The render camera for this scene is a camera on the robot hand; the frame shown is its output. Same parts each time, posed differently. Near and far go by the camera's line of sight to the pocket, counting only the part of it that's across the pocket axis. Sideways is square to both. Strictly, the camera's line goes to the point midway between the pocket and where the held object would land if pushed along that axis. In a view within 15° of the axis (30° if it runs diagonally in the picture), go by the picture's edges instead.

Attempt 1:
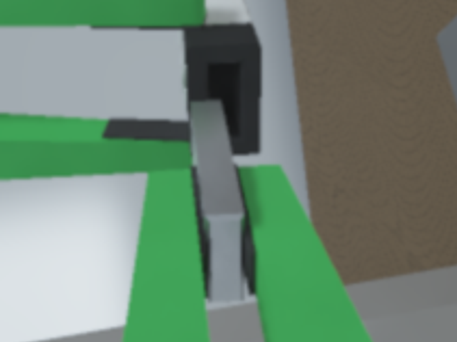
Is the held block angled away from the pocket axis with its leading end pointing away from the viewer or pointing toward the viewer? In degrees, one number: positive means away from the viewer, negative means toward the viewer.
0

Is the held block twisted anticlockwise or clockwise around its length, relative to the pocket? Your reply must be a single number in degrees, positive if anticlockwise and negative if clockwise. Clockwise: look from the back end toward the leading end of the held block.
0

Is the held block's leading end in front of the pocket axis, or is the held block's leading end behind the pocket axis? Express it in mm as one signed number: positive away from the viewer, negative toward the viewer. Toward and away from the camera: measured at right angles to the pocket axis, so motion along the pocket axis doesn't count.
1.9

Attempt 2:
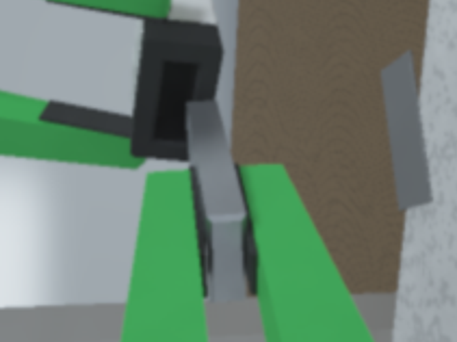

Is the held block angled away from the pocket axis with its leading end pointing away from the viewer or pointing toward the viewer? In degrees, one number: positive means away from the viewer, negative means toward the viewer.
1

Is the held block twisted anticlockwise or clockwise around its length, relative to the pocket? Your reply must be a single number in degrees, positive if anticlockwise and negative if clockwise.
11

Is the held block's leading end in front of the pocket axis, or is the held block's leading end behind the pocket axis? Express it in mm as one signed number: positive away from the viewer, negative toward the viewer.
7.2

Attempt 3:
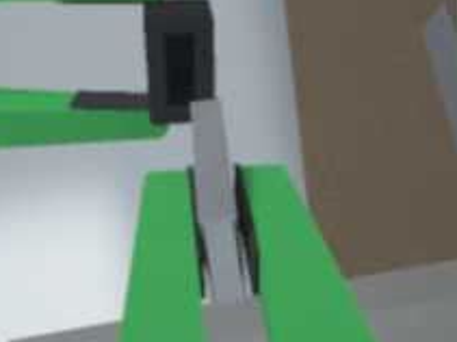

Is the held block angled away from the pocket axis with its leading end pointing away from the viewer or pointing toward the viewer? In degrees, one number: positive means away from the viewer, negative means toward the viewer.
-1

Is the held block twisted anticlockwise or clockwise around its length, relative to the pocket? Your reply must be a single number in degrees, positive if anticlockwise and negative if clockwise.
6

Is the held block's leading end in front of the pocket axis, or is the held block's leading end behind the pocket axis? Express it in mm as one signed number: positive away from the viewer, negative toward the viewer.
4.6

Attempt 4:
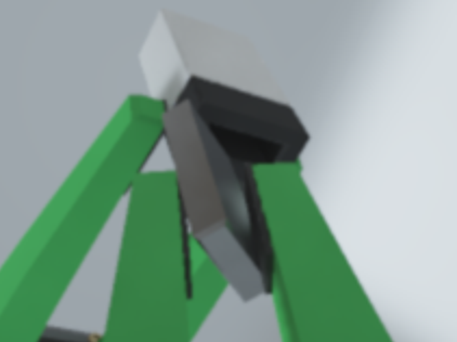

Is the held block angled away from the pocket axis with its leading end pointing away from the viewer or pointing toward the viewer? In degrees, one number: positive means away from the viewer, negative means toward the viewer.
3

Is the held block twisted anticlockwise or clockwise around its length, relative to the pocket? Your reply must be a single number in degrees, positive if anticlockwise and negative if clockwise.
-35

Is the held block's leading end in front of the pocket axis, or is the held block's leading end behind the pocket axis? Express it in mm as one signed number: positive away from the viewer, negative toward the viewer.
-8.9

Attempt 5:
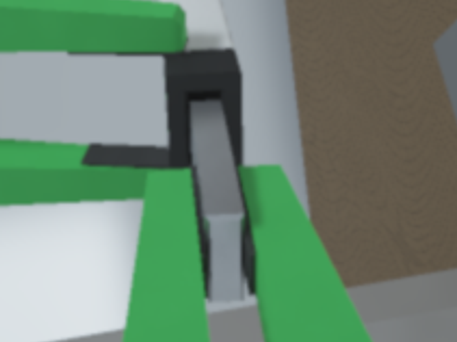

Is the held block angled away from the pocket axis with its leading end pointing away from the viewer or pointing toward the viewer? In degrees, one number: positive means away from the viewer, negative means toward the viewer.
0

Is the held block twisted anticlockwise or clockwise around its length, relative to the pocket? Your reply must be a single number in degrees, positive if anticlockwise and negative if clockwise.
0

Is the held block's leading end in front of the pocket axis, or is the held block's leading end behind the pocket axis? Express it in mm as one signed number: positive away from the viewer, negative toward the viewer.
0.0

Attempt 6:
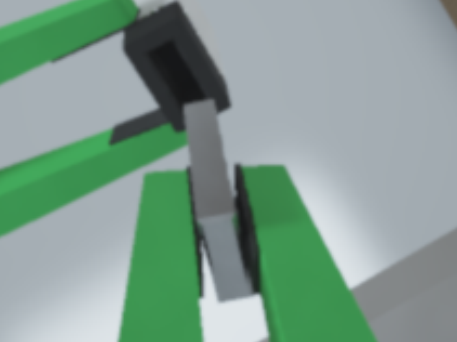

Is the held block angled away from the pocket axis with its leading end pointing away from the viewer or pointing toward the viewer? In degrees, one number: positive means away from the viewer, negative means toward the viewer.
0

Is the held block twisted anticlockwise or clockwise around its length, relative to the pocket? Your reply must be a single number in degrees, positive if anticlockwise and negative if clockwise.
-16

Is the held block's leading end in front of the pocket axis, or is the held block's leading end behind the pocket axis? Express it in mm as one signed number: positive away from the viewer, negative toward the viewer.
1.0

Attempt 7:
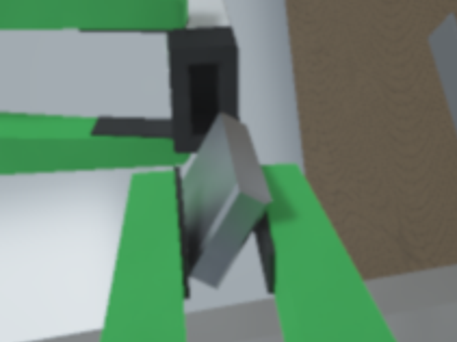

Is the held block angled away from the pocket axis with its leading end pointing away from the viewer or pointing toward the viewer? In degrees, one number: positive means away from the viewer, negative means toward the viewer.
12

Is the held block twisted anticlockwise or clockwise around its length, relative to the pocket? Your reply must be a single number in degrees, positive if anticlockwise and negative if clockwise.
-31

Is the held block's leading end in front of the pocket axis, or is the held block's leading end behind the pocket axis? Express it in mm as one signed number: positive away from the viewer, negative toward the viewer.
2.0

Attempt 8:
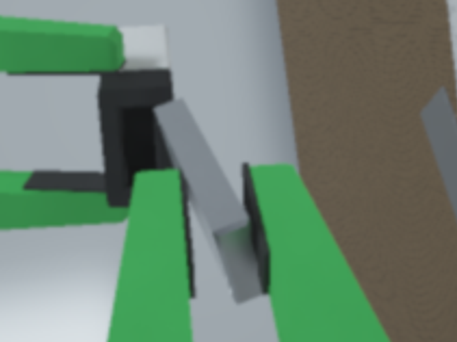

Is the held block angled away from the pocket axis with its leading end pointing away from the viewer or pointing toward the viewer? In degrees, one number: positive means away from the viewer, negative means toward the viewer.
-10

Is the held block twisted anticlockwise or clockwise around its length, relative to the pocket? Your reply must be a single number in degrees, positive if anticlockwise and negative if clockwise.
14

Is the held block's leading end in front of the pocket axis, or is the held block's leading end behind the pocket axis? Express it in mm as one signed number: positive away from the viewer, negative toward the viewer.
-3.5
